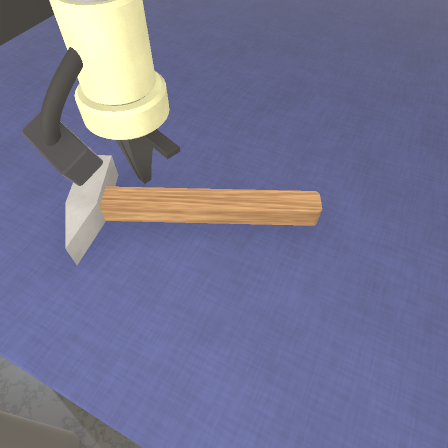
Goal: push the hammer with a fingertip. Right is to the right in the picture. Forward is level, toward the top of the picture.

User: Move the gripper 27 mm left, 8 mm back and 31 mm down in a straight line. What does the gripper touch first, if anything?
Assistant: The table
